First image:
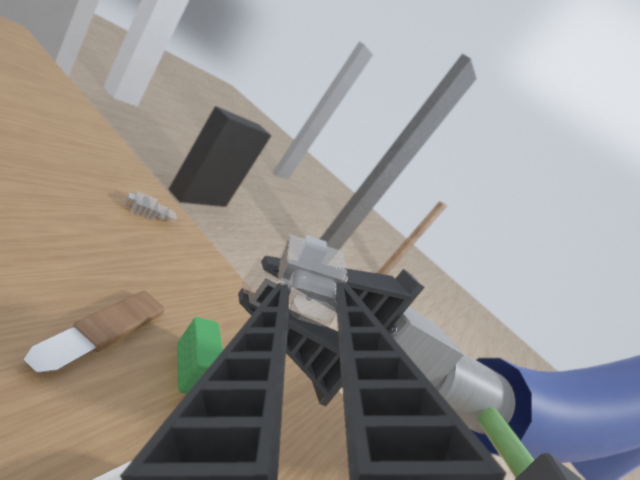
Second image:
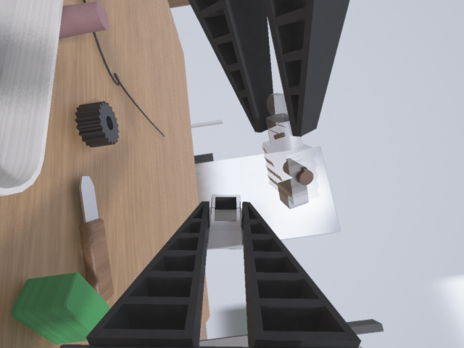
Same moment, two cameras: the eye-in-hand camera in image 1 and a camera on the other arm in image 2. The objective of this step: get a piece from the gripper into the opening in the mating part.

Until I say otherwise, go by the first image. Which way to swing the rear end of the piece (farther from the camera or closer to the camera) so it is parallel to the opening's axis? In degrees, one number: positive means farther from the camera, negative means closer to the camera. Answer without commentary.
-1

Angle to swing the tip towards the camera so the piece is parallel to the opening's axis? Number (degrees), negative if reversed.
-1

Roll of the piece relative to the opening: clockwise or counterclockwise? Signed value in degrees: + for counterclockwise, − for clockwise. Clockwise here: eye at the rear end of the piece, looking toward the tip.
+17

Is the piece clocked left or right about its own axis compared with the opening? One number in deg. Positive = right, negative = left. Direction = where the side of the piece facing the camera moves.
-17

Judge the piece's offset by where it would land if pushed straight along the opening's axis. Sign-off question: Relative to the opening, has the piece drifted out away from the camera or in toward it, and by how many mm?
In toward the camera, 17.2 mm

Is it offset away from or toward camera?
Toward

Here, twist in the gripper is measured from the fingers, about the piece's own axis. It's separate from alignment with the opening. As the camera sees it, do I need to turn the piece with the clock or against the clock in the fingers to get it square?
against

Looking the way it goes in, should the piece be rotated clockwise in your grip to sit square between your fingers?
No
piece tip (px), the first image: (312, 246)
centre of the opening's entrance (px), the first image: (270, 297)
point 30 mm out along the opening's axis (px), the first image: (281, 334)
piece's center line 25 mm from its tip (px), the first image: (312, 277)
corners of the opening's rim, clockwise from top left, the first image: (267, 284), (285, 293), (273, 309), (255, 301)
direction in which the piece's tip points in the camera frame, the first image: [0.00, -0.50, 0.86]
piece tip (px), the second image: (294, 201)
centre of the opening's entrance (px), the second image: (225, 203)
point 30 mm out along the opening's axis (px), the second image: (226, 146)
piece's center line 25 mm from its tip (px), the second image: (287, 153)
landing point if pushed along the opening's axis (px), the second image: (293, 205)
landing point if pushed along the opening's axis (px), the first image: (311, 245)

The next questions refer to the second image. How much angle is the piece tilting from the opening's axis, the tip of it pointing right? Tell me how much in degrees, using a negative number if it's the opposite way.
+15

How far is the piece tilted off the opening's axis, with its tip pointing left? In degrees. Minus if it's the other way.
-15
